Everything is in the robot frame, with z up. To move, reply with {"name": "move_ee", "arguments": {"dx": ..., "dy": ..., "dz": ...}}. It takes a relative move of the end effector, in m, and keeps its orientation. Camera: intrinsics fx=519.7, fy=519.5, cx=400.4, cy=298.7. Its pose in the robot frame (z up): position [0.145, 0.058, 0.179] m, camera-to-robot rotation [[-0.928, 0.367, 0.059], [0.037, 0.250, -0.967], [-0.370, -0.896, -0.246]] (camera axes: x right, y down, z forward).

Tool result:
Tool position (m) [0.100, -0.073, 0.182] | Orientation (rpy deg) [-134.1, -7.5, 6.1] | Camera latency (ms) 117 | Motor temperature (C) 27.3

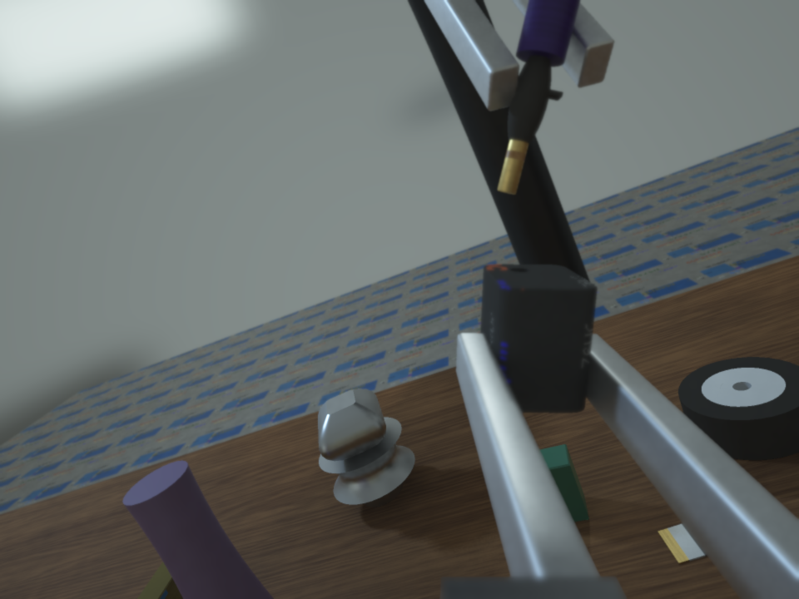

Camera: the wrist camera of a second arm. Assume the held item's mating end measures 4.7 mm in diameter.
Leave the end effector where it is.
{"name": "move_ee", "arguments": {"dx": 0.000, "dy": 0.000, "dz": 0.000}}
